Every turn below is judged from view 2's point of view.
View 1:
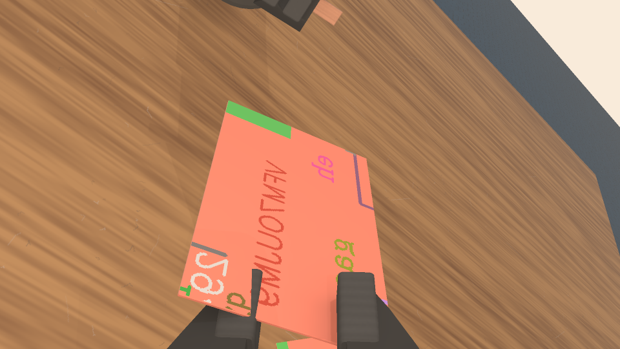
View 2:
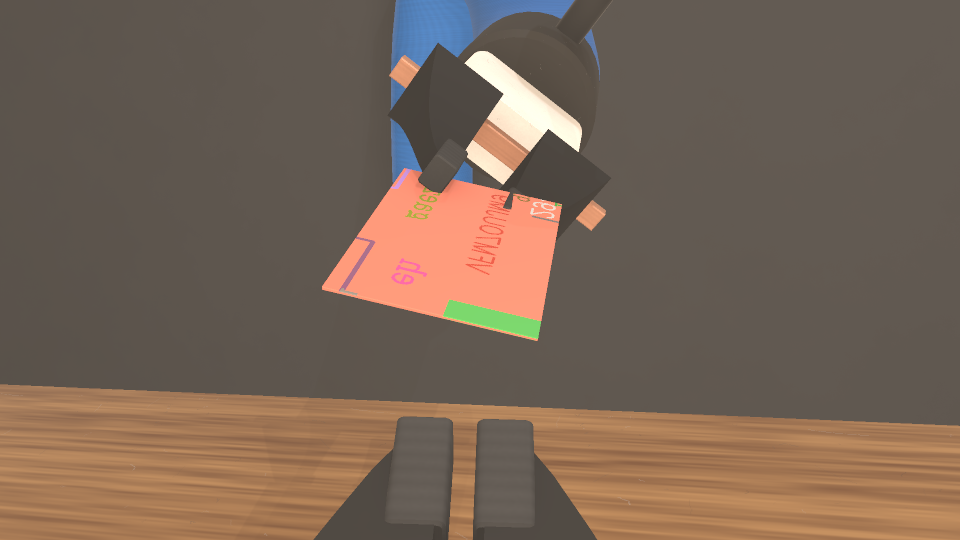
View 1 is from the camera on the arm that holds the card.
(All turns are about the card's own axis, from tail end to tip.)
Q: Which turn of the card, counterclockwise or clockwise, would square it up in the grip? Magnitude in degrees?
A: clockwise, 26 degrees
